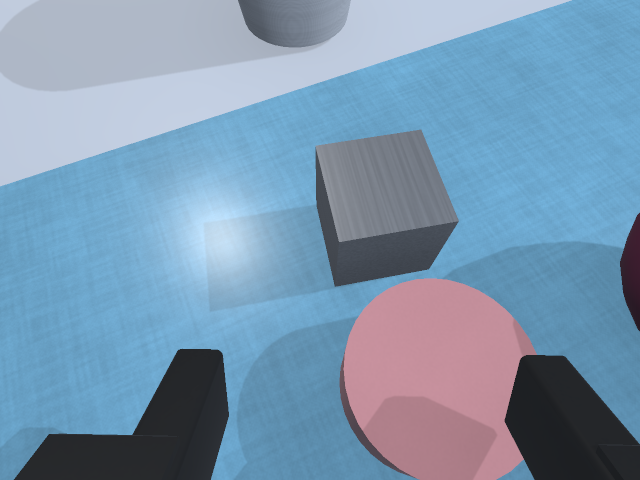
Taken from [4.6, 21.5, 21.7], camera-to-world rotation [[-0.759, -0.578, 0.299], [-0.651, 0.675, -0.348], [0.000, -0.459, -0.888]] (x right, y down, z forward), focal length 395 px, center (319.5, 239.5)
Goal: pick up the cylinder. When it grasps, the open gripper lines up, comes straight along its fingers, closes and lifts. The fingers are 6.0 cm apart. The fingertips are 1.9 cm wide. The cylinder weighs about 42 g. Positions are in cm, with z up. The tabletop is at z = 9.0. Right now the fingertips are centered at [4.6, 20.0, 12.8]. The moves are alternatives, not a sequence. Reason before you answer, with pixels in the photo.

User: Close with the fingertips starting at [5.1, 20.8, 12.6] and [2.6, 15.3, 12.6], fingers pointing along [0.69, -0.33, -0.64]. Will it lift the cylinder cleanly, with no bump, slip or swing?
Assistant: Open fingertips: [323, 398] and [547, 289]
Their height above the table: 3.6 cm
Way in: clear.
Between the pads: nothing. They close 0.5 cm to the side of it.
Answer: No

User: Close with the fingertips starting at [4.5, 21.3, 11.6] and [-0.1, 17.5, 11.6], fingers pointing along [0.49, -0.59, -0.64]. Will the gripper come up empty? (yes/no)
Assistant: Open fingertips: [329, 440] and [596, 445]
Their height above the table: 2.6 cm
Way in: clear.
The fingers overlap it by 0.6 cm from their tips.
They meet a corner or a slope.
That's too steep for friction to hold.
Answer: yes

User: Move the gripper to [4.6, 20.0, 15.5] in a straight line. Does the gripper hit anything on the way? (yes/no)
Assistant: Path of the gripper's tip: [368, 385] to [387, 361]
Height above the table: 3.8 cm to 6.5 cm
Nothing is in the way.
Answer: no
